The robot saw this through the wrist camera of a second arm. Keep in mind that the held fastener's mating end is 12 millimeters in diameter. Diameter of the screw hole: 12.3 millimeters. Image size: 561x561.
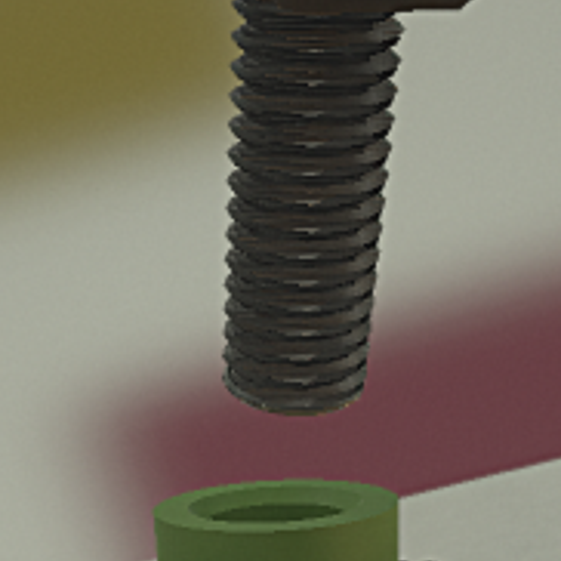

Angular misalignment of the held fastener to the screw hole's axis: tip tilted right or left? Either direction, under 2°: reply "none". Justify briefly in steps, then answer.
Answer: Tip at (293, 384)
20 mm back along its center line: (311, 125)
If it were straight, that would be at (282, 115)
The difference has a component of 26.6 px right
At about 13.58 px/mm, that's 26.6 / 13.58 = 2.0 mm
Its rear end leans asin(2.0 / 20) = 6° that way, so its tip points left
Answer: left
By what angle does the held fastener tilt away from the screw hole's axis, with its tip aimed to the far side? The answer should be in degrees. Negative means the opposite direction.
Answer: 20
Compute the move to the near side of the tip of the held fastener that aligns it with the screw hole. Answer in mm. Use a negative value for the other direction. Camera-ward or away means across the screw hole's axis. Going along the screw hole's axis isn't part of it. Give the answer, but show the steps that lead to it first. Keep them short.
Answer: Tip at (293, 384), screw hole at (275, 503)
Gap along the axis ≈ 9.7 mm
Pushed straight in, it lands at (298, 501)
Its miss has a component of 0.4 px to the far side
Scale that way ≈ 2.41 px/mm
Offset = 0.4 / 2.41 = 0.2 mm
Answer: 0.2
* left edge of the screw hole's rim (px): (203, 506)
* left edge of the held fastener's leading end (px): (223, 381)
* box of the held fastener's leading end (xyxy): [223, 354, 363, 418]
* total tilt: 21°
